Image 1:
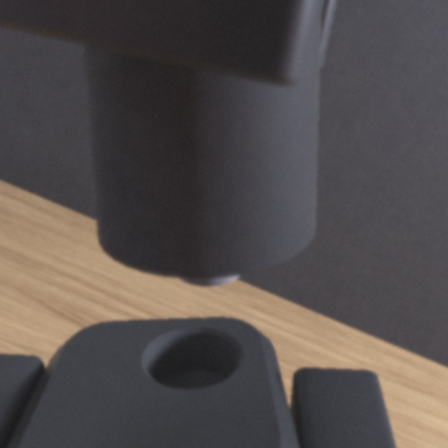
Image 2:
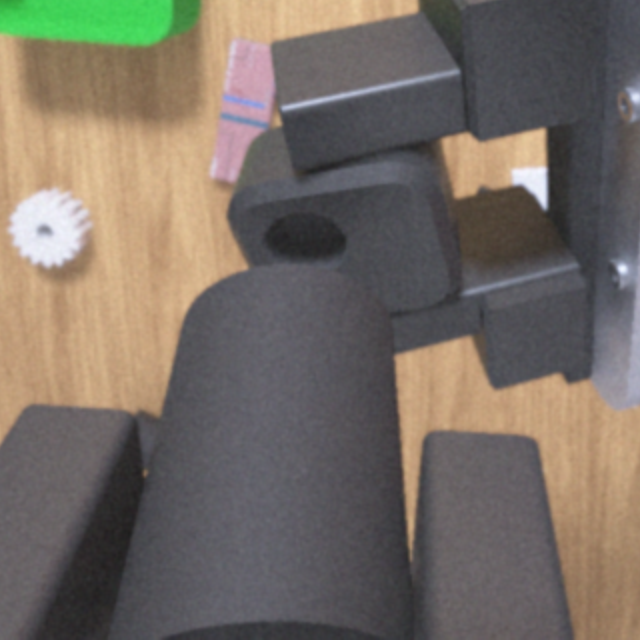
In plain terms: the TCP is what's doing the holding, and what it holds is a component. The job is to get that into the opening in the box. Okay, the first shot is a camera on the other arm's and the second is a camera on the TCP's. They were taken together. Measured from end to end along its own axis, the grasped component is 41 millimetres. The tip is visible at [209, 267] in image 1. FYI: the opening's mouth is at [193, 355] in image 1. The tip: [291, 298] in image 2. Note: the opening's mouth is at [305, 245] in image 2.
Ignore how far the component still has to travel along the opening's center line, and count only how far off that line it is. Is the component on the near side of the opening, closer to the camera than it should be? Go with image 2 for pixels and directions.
Yes
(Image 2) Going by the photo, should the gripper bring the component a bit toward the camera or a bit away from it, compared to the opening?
A bit away from the camera, 2 mm.
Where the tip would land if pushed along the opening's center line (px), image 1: [209, 356]
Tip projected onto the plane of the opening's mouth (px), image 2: [304, 234]
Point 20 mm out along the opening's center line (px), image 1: [192, 205]
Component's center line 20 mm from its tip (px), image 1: [205, 112]
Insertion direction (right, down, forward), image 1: [-0.01, 0.99, 0.14]
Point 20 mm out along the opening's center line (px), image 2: [284, 360]
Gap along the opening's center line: 12 mm
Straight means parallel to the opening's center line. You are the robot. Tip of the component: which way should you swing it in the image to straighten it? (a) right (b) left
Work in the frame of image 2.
a
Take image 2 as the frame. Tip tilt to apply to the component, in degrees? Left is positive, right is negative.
-5°
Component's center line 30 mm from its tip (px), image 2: [273, 542]
